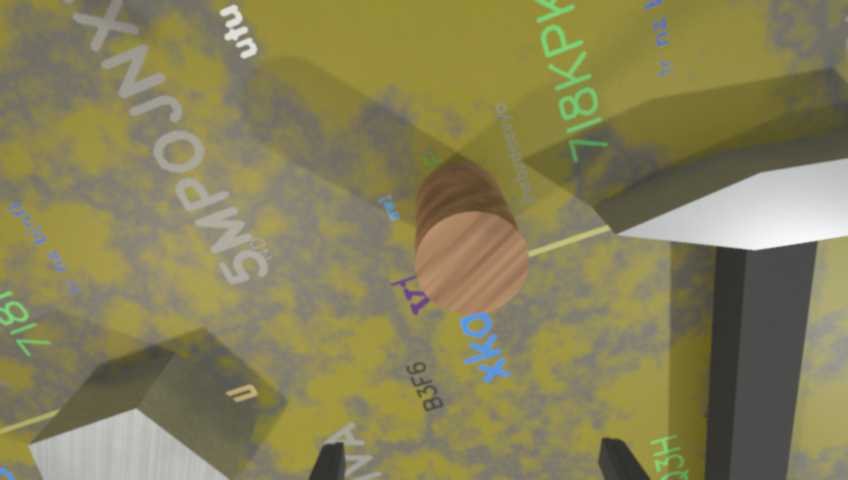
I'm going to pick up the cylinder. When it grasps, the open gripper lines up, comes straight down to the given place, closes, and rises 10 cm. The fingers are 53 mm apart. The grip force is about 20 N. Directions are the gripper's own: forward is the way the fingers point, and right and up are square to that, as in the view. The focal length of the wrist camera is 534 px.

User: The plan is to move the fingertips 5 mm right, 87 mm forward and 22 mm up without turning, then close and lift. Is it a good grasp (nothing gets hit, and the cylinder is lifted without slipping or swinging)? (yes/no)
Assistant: yes
